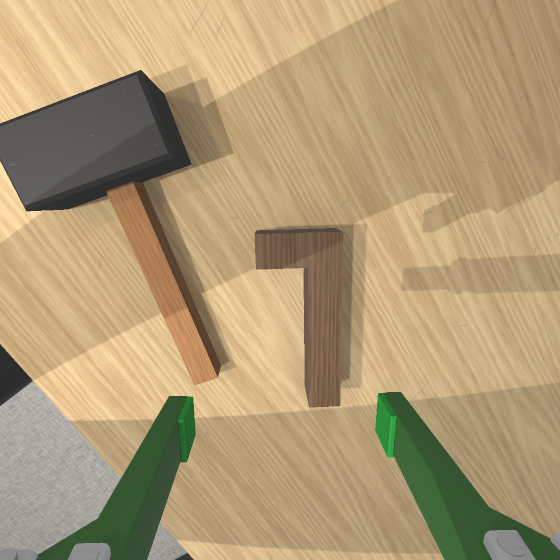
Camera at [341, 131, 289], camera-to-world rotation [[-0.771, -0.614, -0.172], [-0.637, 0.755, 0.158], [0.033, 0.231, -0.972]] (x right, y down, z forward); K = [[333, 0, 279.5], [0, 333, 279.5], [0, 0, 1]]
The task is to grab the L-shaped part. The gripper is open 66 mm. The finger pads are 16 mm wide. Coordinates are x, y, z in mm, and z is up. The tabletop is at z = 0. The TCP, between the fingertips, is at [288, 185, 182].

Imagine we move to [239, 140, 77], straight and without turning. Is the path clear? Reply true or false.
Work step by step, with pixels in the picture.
Path of the gripper's tip: [286, 413] to [376, 310]
Height above the table: 182 mm to 77 mm
Nothing is in the way.
Answer: true

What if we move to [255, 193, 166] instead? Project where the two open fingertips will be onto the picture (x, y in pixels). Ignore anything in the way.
[254, 446] and [406, 443]

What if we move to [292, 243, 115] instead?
[155, 408] and [268, 406]

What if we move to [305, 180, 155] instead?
[183, 346] and [336, 344]

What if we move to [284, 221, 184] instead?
[145, 490] and [321, 485]
